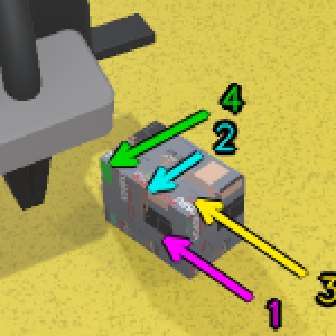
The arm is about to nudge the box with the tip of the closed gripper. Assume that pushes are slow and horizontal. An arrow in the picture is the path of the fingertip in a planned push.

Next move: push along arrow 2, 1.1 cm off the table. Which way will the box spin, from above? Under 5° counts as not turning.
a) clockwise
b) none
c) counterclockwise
c
